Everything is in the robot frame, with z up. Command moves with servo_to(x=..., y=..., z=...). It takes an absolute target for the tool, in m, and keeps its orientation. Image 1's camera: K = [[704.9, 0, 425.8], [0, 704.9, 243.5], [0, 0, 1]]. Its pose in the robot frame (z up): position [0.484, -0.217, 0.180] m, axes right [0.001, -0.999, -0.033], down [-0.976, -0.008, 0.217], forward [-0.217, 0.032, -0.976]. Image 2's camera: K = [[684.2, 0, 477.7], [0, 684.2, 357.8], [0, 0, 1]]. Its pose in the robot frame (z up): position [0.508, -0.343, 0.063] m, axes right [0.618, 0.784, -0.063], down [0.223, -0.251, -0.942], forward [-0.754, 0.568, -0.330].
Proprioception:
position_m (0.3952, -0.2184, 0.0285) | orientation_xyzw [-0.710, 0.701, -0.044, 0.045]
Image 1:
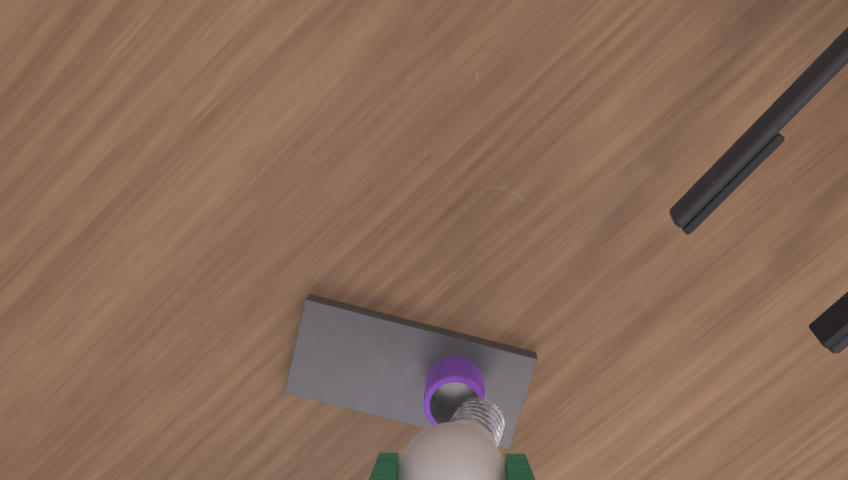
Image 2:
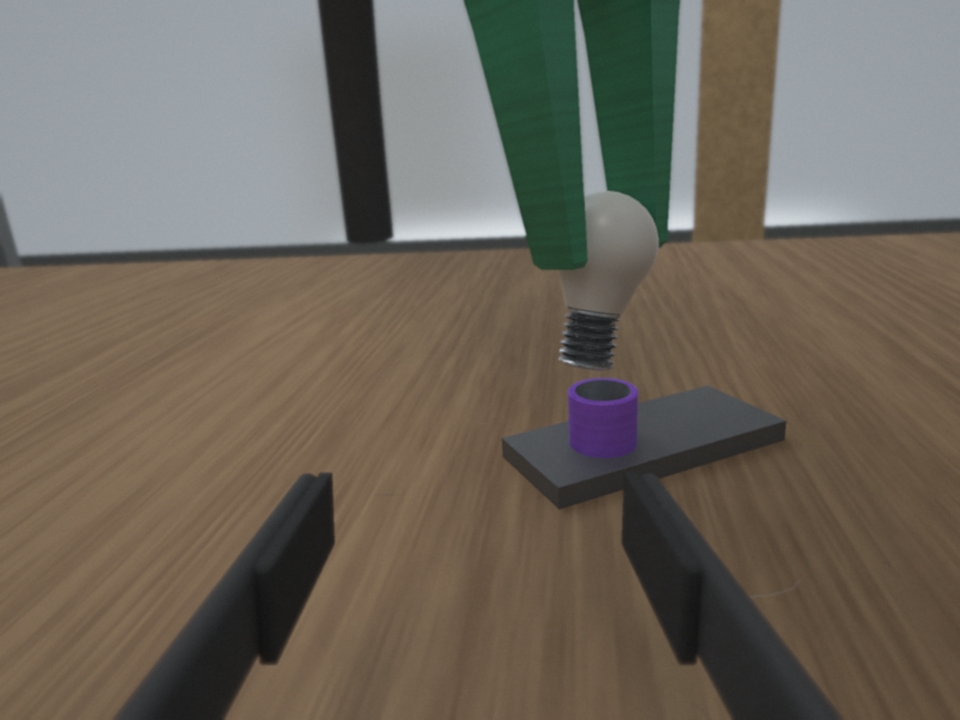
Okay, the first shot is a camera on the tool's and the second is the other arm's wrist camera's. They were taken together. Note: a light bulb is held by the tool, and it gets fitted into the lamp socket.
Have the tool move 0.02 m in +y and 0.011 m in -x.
servo_to(x=0.3842, y=-0.1984, z=0.0285)
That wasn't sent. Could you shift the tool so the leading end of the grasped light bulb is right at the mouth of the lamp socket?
servo_to(x=0.3949, y=-0.2115, z=0.0196)
